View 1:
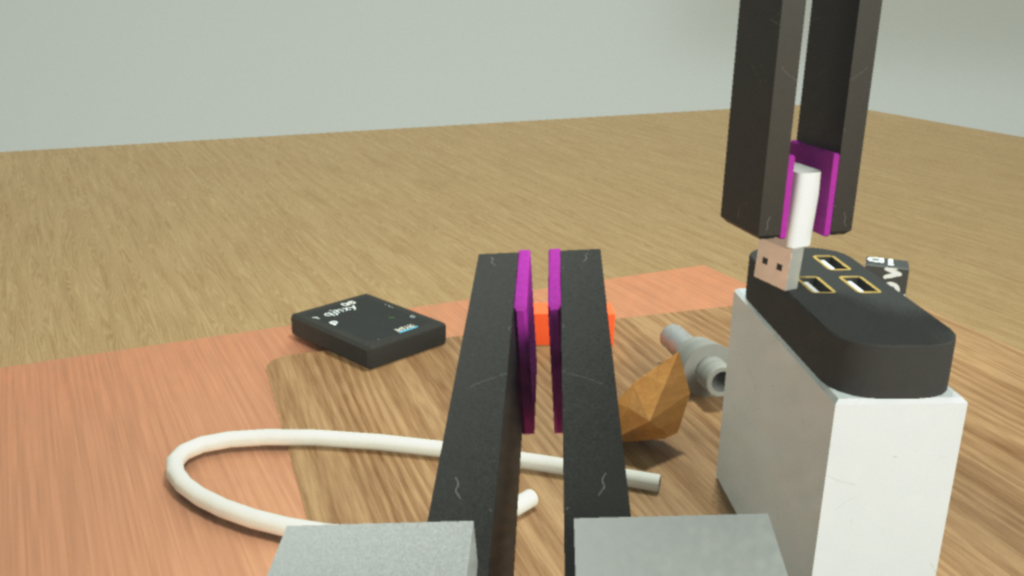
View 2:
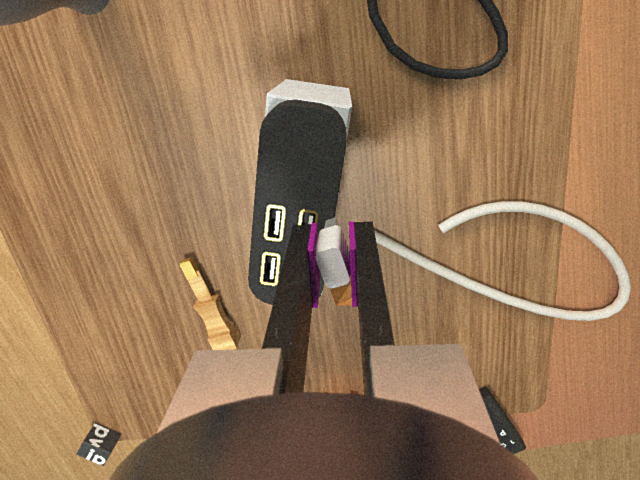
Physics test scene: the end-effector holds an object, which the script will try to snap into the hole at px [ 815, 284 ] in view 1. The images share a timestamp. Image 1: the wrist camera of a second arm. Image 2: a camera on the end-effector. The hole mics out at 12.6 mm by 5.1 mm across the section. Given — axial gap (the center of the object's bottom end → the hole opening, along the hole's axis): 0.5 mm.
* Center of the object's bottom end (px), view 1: (774, 282)
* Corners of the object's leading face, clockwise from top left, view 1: (753, 276), (765, 274), (797, 289), (785, 291)
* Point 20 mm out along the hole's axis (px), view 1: (824, 212)
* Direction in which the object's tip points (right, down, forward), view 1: [-0.05, 0.93, 0.36]
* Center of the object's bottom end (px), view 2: (336, 233)
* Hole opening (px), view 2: (307, 227)
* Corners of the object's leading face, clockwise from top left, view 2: (325, 220), (336, 216), (346, 245), (335, 248)
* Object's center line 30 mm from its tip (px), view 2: (332, 265)
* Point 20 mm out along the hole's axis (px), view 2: (303, 250)
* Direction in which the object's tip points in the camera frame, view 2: [0.07, -0.36, 0.93]
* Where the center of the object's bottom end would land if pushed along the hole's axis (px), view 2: (336, 232)
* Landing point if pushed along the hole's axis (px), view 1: (774, 284)
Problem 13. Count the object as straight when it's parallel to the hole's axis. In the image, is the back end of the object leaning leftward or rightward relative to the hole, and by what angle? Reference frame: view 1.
Rightward, 3°
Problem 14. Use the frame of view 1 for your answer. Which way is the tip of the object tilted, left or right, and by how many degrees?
Left, 3 degrees
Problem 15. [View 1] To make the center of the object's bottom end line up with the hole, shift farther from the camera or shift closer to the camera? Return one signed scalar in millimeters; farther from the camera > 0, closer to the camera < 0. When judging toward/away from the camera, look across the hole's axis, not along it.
3.9
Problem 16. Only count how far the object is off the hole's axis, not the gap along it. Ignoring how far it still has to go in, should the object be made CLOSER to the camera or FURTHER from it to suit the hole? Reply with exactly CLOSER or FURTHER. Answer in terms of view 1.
FURTHER
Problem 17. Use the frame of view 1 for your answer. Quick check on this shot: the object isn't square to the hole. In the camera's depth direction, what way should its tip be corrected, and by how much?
Toward the camera, 2°
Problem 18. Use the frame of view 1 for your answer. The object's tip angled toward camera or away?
away
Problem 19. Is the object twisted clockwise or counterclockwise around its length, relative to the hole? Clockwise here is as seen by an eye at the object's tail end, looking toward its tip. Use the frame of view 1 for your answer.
Counterclockwise
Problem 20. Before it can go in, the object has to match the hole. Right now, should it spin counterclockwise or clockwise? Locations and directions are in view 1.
clockwise
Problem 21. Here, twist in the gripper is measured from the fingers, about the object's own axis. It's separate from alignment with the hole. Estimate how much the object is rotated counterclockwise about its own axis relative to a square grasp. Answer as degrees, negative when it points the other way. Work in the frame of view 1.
15
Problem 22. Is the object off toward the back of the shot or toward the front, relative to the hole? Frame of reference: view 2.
Toward the back
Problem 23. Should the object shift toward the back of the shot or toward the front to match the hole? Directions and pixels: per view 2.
Toward the front
